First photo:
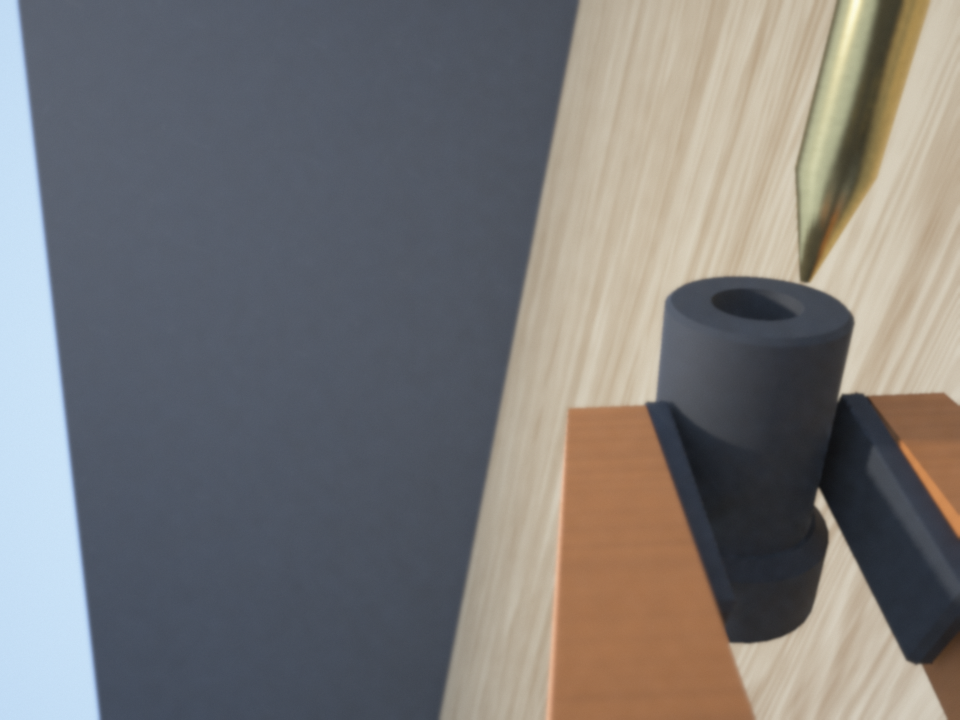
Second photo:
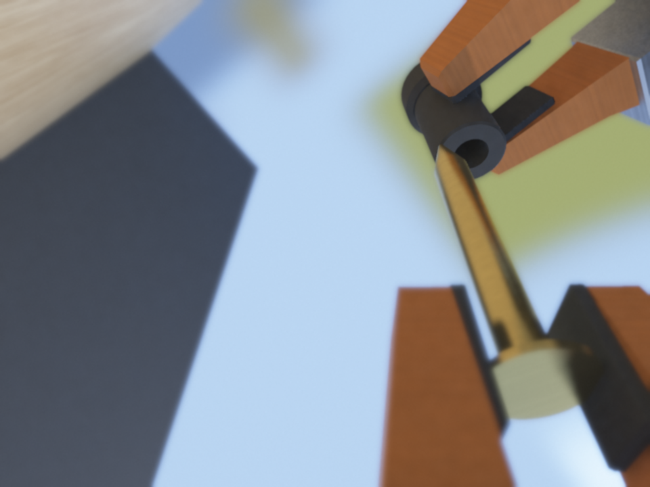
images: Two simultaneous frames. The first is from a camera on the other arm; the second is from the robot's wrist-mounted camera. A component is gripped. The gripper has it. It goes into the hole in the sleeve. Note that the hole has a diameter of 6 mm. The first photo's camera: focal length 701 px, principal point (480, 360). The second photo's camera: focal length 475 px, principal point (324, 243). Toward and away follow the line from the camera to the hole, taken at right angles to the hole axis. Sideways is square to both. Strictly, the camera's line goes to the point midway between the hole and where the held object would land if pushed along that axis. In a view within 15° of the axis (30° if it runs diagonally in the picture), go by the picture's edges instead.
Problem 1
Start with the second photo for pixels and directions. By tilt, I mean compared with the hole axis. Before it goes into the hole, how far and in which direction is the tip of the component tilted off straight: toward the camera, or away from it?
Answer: 5° away from the camera
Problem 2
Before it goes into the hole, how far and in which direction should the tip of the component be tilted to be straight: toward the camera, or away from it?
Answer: 5° toward the camera
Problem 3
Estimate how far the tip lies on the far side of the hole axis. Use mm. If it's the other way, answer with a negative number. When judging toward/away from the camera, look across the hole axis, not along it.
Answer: -4.7
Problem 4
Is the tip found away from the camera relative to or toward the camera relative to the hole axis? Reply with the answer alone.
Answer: toward
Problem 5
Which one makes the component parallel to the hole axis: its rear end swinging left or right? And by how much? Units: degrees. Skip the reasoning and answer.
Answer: right, 1°
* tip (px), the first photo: (805, 281)
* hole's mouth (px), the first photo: (756, 303)
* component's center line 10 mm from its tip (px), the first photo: (844, 139)
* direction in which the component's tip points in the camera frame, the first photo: [-0.07, 0.90, 0.42]
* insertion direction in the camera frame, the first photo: [0.03, 0.90, 0.44]
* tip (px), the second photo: (440, 146)
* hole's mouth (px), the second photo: (471, 154)
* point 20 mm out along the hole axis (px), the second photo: (512, 232)
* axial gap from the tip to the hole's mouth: 0.2 mm
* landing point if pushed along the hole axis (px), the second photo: (440, 145)
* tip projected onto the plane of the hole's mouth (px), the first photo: (804, 283)
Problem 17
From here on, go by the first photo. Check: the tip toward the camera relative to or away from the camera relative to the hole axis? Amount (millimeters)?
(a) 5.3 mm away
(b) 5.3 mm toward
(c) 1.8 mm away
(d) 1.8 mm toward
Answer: a
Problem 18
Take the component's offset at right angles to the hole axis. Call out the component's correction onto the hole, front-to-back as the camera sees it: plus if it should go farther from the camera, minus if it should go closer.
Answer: -5.3 mm
